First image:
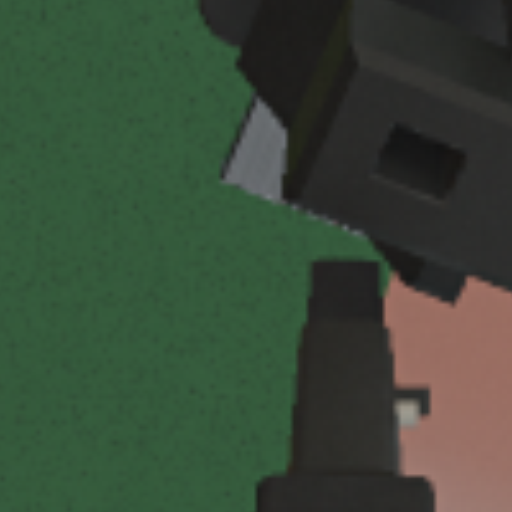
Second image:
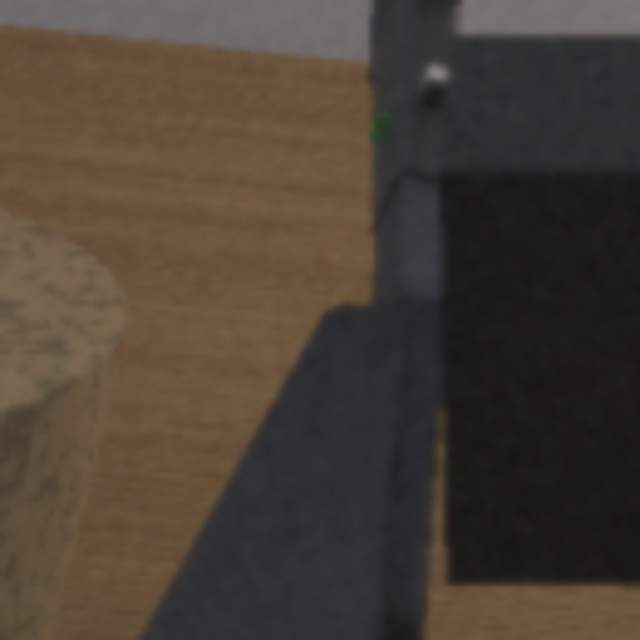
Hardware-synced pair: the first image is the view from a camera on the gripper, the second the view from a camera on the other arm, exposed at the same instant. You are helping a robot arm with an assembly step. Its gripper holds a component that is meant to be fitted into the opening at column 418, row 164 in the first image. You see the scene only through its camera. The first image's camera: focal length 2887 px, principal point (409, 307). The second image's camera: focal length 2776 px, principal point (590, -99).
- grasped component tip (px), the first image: (345, 276)
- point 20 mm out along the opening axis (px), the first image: (422, 262)
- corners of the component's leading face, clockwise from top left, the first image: (318, 259), (372, 259), (371, 293), (318, 292)
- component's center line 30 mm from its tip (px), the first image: (345, 467)
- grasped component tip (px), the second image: (411, 324)
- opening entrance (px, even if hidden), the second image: (566, 314)
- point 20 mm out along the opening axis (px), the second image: (567, 145)
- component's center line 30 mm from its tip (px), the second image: (415, 71)
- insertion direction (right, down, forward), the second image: [0.00, 0.46, -0.89]
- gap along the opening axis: 1.3 mm
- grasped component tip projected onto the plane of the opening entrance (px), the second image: (410, 335)
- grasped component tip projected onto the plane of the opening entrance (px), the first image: (345, 270)
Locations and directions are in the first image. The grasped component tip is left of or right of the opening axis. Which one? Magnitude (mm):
left, 5.4 mm
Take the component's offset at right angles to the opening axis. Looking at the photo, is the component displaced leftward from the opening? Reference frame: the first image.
Yes
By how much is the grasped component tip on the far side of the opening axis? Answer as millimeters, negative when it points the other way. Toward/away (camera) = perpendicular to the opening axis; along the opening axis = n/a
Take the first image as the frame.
8.4
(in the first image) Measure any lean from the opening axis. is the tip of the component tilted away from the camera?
no
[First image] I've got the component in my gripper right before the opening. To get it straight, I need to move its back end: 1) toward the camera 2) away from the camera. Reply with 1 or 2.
1
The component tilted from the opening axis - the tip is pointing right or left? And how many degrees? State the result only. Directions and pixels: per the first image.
left, 0.7°
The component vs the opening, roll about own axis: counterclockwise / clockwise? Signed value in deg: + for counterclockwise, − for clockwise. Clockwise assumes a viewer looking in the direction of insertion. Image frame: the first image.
22.1
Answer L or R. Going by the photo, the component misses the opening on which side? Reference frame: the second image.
L
